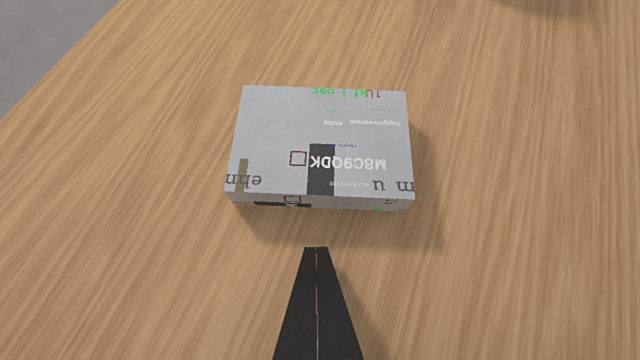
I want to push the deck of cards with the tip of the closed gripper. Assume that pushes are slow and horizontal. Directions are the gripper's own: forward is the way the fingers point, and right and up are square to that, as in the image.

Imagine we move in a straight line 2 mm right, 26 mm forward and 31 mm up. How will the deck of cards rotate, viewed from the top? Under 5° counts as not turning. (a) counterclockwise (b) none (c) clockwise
b

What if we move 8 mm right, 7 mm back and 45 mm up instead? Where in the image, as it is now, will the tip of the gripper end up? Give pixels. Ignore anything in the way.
(335, 160)

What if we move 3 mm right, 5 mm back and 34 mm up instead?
(321, 186)
